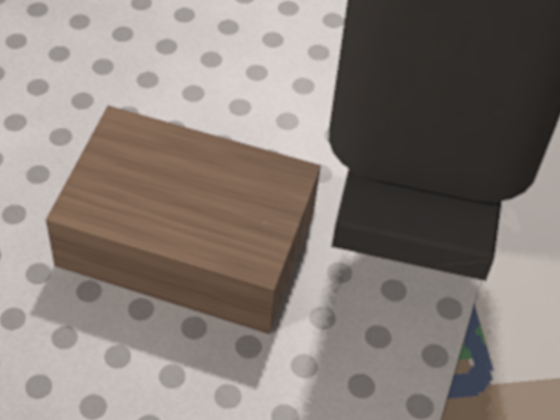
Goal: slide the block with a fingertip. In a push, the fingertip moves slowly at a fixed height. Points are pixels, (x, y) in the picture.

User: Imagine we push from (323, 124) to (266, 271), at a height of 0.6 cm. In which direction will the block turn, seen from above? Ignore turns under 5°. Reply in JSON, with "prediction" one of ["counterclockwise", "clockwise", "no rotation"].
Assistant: {"prediction": "clockwise"}
